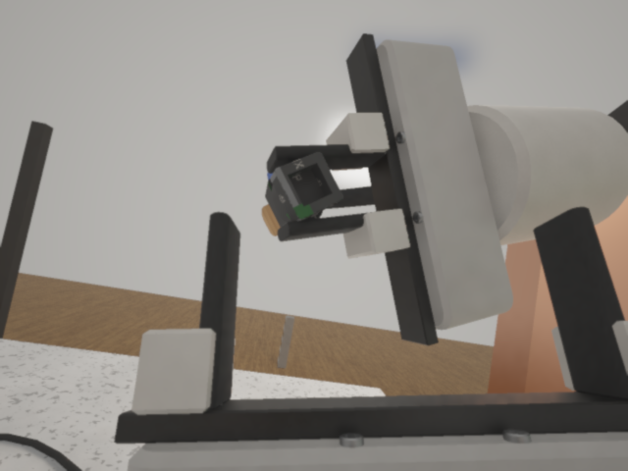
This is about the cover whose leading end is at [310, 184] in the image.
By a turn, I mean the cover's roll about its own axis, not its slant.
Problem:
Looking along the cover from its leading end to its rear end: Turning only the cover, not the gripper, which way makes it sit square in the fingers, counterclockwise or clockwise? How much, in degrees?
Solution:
clockwise, 18°

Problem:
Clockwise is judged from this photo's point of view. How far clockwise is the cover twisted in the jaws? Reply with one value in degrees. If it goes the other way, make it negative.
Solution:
-18

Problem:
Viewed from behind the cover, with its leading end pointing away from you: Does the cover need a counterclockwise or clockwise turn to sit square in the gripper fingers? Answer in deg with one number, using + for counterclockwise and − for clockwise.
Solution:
18
